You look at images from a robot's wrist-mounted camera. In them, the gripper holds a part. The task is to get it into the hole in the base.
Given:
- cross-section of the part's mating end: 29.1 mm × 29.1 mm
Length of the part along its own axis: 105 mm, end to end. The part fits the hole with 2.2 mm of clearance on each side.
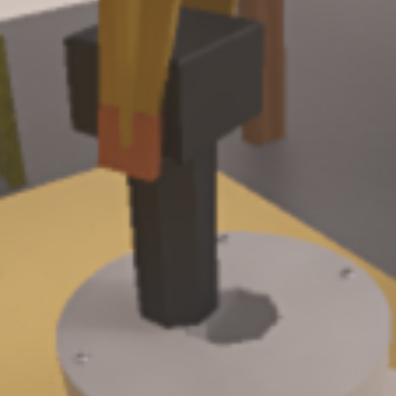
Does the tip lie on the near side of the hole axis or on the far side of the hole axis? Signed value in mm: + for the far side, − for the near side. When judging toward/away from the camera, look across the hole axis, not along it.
+6.1

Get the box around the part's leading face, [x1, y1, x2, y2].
[137, 278, 217, 328]

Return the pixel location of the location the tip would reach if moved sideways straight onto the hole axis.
(229, 307)

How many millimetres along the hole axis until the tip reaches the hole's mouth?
2.8 mm

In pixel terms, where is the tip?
(177, 302)

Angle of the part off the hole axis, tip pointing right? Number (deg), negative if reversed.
-2

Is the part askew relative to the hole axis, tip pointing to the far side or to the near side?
far side

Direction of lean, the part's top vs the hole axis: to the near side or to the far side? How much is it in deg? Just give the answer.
near side, 3 degrees

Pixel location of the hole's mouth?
(230, 314)

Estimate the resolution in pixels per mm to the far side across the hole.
1.6

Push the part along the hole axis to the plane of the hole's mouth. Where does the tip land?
(178, 309)

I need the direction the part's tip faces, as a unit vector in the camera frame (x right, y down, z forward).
[-0.02, 0.84, 0.53]

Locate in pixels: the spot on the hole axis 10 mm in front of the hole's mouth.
(228, 291)
